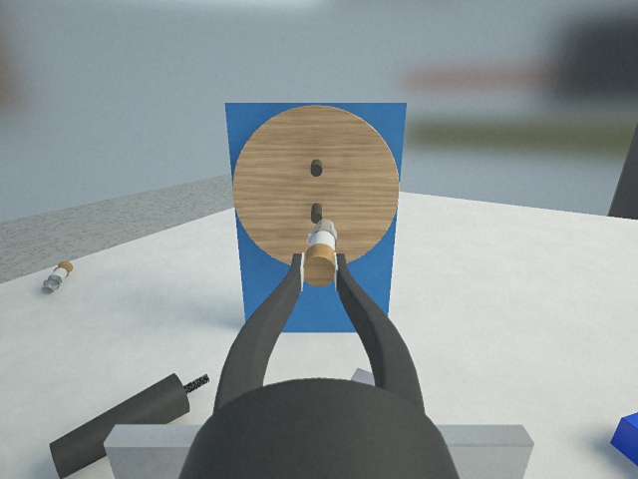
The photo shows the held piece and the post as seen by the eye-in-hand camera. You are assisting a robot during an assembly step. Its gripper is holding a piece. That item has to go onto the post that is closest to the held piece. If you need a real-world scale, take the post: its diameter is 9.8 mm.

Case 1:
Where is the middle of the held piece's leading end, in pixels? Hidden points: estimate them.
[325, 227]
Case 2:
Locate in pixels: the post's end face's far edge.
[316, 223]
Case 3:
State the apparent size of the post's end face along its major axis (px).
12 px
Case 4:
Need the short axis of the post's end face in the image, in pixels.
11 px
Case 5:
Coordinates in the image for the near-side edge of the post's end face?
[316, 212]
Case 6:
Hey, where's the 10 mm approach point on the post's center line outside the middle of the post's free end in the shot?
[316, 222]
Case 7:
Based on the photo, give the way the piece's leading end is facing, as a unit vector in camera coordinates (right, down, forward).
[0.07, -0.37, 0.93]
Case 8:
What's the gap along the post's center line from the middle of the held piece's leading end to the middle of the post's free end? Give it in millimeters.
Hard to tell from this far: about 8 to 38 mm. A closer look would help.
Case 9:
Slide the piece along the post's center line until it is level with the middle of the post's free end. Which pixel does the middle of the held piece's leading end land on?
[324, 216]
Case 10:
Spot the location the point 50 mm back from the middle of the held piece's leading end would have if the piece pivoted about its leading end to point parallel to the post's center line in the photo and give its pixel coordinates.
[326, 253]
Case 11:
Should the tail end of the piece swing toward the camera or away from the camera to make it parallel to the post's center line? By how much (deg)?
Toward, 1°
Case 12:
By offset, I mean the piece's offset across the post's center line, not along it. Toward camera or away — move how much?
1.4 mm away from the camera.
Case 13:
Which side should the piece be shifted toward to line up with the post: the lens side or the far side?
the far side
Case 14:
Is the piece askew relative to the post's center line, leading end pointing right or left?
Right
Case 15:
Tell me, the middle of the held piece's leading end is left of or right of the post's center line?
Right
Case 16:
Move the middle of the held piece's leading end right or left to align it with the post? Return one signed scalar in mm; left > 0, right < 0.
+6.9
